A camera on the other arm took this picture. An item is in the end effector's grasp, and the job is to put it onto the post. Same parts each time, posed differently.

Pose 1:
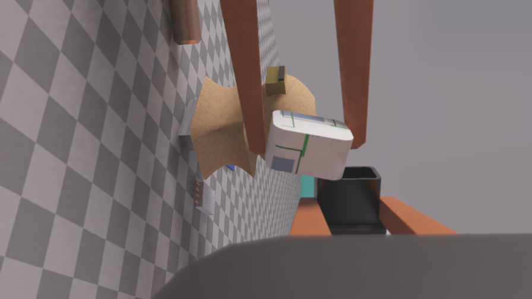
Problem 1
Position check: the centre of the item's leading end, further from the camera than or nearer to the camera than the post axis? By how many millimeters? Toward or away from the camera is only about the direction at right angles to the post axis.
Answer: 2.3 mm nearer
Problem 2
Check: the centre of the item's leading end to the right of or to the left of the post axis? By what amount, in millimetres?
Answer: 16.5 mm left
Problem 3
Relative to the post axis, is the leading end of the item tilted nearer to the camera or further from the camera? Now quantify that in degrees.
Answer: 6° further
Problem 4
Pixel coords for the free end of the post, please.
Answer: [346, 172]
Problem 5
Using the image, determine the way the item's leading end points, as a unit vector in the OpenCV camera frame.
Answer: [-0.18, 0.90, 0.40]

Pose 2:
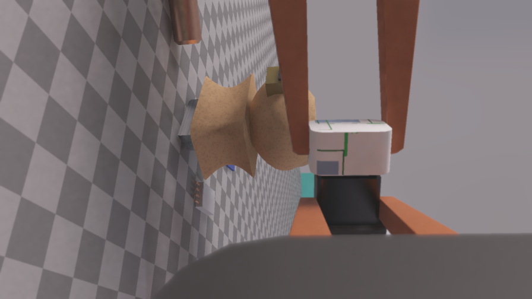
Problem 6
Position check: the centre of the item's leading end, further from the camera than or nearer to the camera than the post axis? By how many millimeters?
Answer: 0.0 mm
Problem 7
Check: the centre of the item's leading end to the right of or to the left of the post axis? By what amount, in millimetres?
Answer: 0.0 mm
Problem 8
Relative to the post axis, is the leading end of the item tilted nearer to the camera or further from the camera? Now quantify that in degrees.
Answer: 0°
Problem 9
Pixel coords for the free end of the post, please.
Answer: [346, 172]
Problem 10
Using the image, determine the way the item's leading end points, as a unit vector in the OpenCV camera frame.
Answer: [0.02, 0.96, 0.28]

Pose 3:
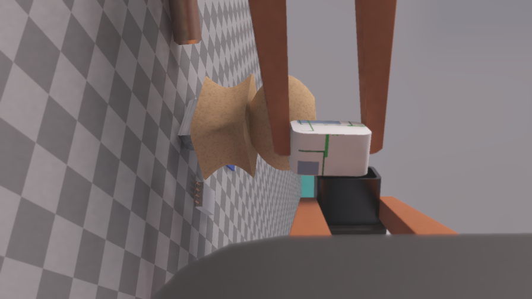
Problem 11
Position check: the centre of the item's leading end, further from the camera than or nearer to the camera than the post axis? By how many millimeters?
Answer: 3.0 mm further
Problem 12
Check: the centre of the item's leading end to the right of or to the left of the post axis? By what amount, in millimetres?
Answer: 7.6 mm left
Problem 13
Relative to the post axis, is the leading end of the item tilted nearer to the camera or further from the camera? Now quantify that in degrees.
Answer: 1° further
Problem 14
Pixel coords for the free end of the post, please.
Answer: [346, 172]
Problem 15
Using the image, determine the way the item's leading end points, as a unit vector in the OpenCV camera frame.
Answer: [-0.03, 0.95, 0.30]

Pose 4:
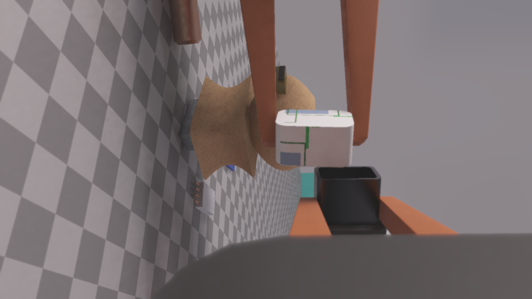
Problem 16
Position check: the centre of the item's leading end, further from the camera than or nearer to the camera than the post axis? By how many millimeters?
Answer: 6.1 mm further
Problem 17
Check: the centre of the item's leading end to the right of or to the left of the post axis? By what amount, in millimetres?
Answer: 12.8 mm left
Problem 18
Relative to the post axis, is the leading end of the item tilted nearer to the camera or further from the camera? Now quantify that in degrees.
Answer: 6° further
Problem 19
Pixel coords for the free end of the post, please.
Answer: [346, 172]
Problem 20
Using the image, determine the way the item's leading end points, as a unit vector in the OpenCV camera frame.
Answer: [0.01, 0.93, 0.37]

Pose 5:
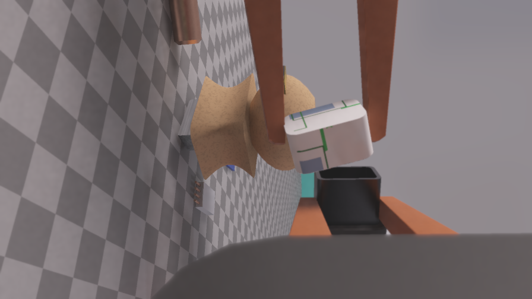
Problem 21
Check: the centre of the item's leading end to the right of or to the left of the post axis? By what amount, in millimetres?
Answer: 5.9 mm left
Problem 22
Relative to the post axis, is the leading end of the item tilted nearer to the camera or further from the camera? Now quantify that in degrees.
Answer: 12° further
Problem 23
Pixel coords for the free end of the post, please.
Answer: [346, 172]
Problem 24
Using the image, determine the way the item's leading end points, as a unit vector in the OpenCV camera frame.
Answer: [0.25, 0.87, 0.42]
